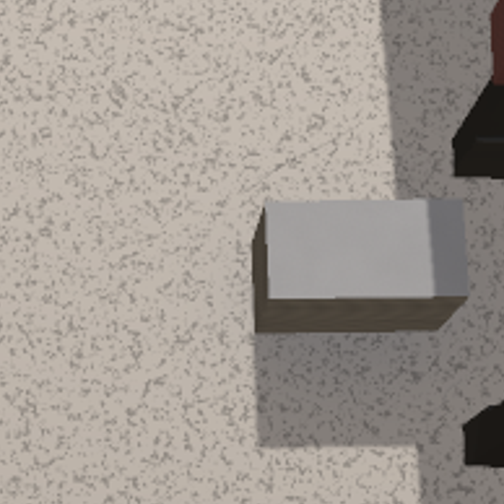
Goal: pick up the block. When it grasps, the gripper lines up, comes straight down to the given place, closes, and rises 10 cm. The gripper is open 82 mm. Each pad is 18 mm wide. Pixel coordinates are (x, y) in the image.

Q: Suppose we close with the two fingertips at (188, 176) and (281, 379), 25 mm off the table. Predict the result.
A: It slips out as the fingers close.
